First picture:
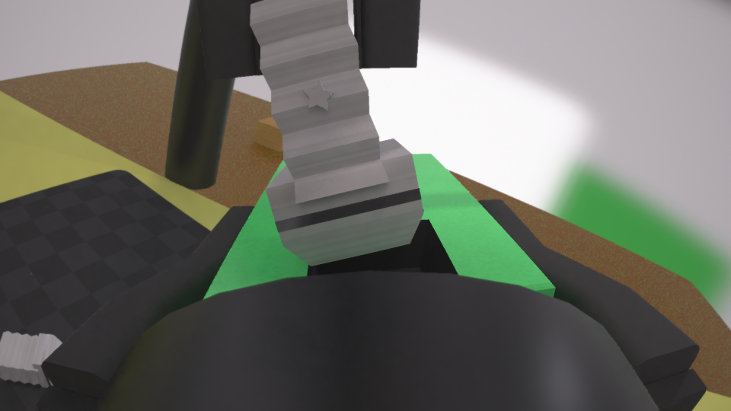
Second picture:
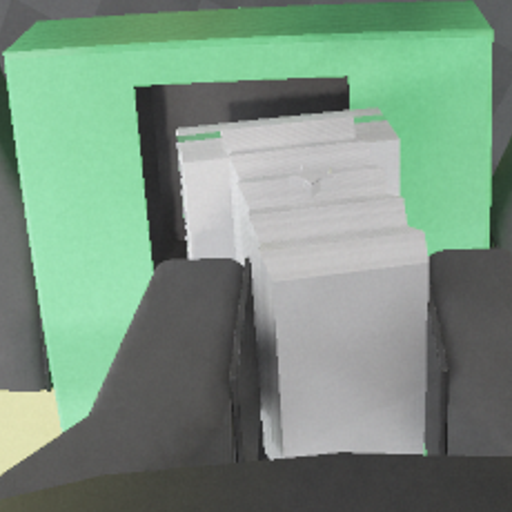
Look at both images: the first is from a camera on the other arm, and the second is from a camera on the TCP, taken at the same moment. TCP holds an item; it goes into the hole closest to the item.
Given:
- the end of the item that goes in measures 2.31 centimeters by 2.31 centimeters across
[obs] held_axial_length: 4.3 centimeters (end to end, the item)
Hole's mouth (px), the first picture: (377, 248)
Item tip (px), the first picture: (358, 237)
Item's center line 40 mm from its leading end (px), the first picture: (307, 27)
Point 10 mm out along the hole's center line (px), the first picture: (376, 199)
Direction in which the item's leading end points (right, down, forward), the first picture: [0.22, 0.93, 0.28]
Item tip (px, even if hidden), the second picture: (274, 188)
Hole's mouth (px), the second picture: (247, 181)
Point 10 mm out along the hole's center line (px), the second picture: (242, 211)
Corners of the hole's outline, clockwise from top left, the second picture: (133, 86), (348, 76), (354, 272), (153, 279)
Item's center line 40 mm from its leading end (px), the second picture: (346, 372)
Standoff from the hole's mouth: 2.5 mm
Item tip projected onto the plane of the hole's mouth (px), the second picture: (275, 181)
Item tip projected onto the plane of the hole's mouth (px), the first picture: (359, 249)
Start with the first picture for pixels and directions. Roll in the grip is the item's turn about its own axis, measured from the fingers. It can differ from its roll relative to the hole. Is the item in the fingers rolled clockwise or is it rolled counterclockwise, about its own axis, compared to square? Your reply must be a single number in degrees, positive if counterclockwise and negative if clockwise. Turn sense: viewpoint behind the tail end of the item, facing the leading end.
0
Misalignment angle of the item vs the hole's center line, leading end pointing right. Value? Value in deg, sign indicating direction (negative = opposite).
11
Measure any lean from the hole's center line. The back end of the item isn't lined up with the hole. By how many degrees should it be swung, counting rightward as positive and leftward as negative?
+11°
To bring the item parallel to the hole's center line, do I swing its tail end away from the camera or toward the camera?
Toward
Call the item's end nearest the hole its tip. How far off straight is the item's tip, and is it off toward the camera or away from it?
4°, toward the camera
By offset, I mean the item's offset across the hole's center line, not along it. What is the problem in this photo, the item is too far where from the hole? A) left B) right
A
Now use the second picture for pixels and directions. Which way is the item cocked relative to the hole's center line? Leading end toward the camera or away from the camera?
Toward
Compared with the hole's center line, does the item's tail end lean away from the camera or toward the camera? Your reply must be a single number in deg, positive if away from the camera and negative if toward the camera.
3
